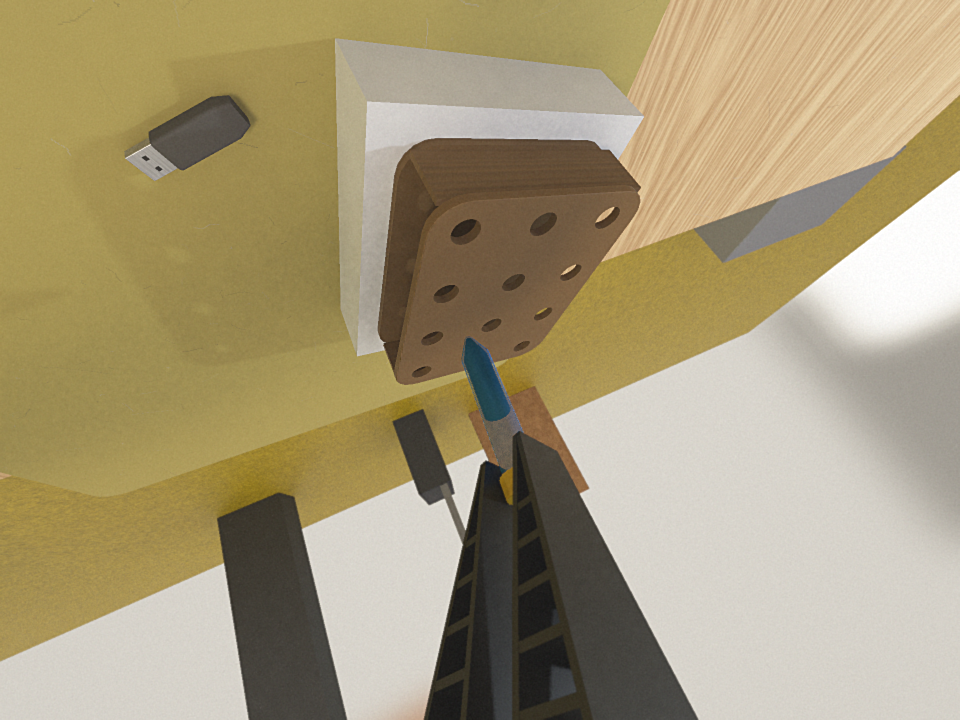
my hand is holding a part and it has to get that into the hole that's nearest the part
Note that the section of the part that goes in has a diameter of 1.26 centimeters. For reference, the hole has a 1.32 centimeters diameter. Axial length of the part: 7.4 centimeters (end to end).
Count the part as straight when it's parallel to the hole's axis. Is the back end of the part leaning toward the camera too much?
Yes
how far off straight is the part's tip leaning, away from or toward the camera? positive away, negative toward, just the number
+16°
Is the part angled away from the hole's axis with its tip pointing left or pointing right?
right
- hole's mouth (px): (446, 294)
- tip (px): (468, 338)
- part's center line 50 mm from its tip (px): (505, 432)
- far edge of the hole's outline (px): (449, 300)
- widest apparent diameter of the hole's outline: 28 px
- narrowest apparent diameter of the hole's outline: 15 px
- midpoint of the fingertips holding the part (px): (518, 458)
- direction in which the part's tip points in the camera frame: [-0.29, -0.73, 0.62]
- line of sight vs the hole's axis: 57 deg
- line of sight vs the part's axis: 48 deg
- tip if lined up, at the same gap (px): (468, 339)
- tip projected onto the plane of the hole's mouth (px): (446, 293)
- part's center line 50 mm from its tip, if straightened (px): (517, 440)
